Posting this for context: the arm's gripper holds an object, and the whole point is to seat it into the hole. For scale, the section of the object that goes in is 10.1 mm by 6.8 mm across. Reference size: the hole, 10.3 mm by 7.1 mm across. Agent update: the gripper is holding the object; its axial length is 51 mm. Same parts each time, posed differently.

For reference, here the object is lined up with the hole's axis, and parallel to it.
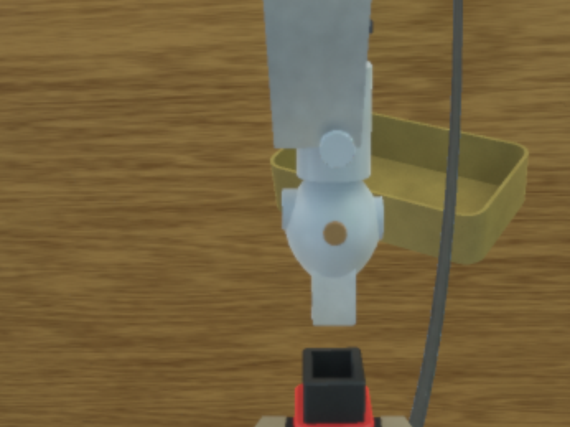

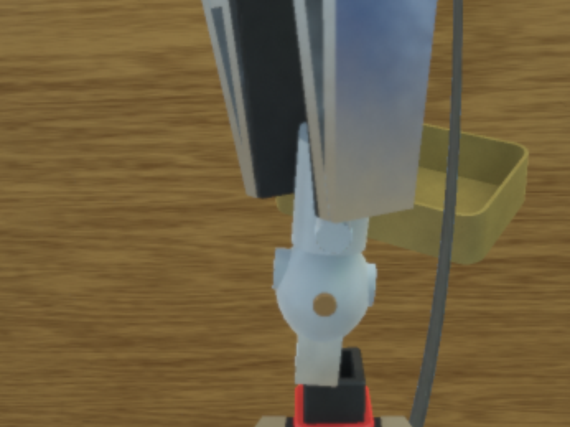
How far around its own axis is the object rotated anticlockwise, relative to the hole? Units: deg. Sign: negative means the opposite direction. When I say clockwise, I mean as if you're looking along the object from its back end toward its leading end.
-1
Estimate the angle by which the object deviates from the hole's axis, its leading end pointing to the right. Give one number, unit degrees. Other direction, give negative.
-5
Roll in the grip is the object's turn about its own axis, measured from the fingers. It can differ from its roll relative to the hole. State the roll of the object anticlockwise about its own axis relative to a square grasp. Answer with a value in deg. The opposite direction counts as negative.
-27
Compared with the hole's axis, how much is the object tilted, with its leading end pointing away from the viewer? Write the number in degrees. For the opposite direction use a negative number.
+5

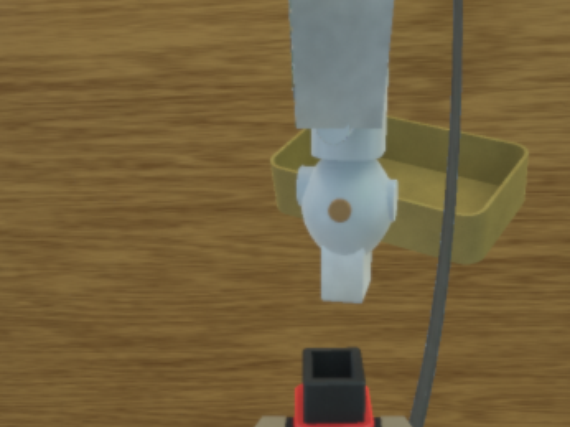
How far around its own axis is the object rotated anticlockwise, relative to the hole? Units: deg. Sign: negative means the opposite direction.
-12
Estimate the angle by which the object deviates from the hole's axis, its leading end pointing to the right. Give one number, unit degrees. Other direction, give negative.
0
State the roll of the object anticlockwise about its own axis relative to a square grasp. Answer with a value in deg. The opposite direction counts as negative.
-13
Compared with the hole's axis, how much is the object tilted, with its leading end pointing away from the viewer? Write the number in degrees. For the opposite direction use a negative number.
0

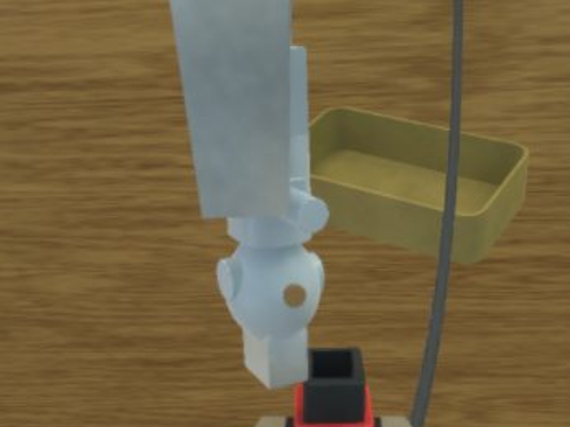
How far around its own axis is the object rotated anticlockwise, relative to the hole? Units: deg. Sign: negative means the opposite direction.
+26
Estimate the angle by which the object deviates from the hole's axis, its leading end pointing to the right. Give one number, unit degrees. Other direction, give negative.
+1
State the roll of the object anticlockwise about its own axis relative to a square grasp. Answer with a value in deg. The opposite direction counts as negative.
+26
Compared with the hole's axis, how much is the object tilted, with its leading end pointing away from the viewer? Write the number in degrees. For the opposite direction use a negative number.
-2

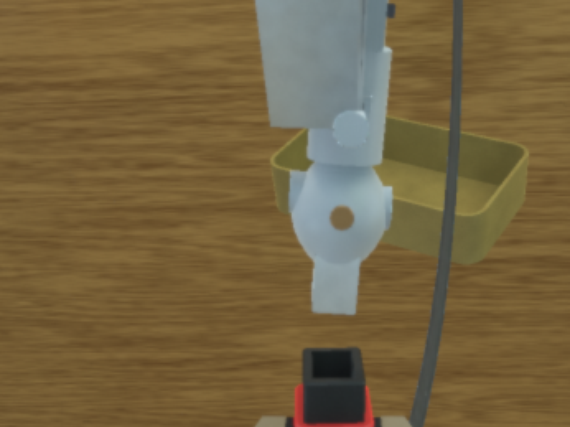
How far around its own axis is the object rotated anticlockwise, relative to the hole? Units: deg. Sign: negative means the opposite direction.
-1
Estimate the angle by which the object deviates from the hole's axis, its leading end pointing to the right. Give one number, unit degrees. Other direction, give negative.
-4
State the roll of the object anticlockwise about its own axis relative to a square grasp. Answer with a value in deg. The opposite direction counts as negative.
+11
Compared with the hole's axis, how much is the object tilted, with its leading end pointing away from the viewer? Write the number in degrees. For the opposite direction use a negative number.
-1

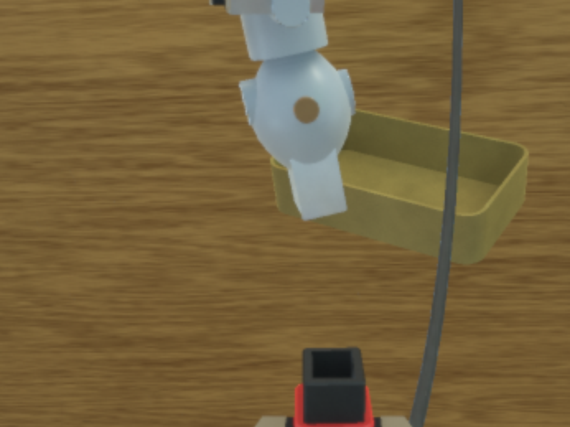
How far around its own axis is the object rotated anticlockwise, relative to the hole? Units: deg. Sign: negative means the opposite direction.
+7
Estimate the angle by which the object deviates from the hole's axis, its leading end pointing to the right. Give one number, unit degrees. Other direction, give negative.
+11
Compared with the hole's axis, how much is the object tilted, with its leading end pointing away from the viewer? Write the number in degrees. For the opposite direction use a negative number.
+1

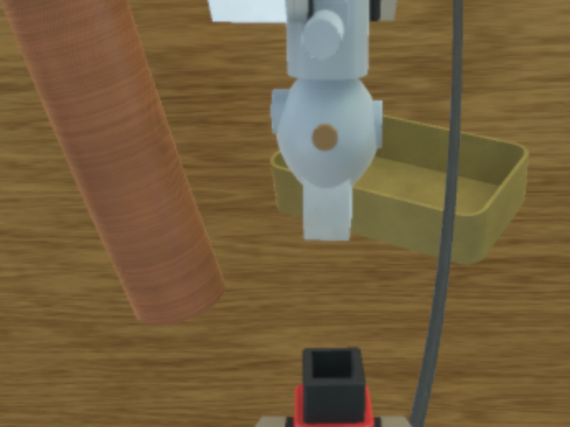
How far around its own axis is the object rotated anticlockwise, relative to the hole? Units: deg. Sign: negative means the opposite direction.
-5
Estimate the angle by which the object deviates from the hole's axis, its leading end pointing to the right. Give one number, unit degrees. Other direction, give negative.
0
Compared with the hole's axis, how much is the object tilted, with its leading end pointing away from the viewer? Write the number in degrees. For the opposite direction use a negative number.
+4

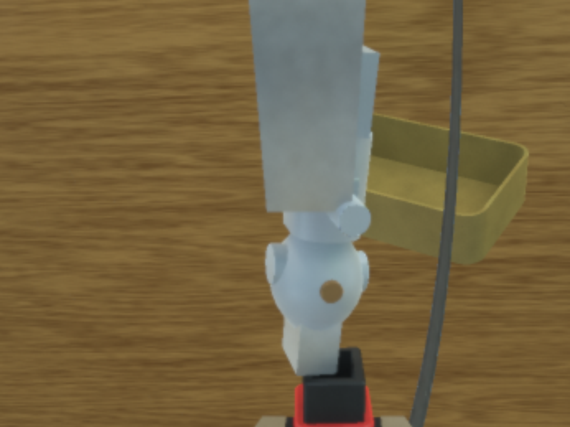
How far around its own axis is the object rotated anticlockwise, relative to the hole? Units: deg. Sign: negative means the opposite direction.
+14
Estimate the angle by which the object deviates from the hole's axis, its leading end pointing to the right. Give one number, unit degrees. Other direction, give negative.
-6
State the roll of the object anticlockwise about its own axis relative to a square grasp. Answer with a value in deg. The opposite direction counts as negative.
+14
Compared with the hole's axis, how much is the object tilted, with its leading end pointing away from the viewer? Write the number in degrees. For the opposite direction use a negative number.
+2
